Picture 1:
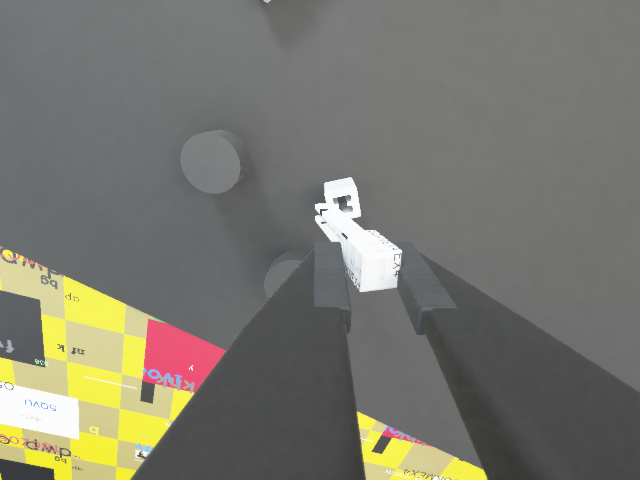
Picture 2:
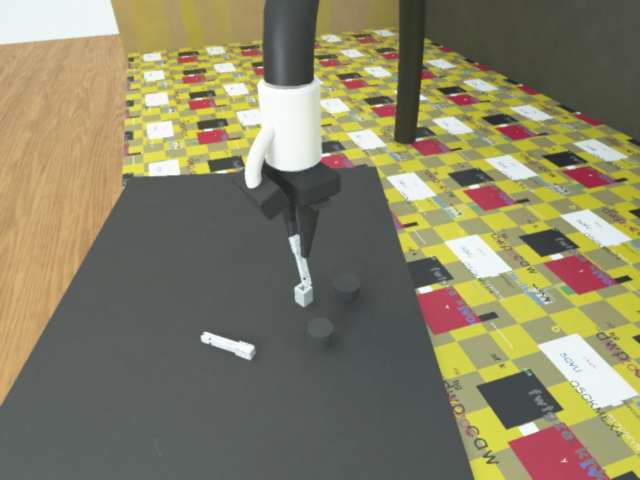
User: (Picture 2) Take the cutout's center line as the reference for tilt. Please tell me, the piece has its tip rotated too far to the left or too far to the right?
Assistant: Too far to the right.

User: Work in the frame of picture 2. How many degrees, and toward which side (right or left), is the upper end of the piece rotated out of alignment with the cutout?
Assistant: 9° to the left

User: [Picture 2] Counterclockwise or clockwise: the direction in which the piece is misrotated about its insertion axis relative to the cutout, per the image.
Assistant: clockwise

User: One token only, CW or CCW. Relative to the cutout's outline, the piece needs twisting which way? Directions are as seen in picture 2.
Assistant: CCW

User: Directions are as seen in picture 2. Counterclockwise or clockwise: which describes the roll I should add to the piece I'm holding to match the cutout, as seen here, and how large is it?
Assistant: Counterclockwise, 12°.

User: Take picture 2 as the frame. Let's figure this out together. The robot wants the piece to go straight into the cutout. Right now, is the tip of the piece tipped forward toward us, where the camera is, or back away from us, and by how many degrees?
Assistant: Forward toward us, 10 degrees.

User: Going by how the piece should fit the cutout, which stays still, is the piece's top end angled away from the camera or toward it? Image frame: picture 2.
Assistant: The top end is angled 10 degrees away from the camera.

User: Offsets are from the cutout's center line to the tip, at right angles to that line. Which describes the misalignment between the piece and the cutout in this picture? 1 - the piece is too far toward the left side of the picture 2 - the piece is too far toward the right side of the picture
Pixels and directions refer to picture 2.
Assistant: 2

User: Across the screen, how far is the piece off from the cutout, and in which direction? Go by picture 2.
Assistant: 4.5 mm to the right

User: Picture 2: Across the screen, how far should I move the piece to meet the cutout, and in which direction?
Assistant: 4.5 mm to the left

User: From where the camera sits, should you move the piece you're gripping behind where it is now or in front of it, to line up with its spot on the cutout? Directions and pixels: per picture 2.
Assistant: Behind
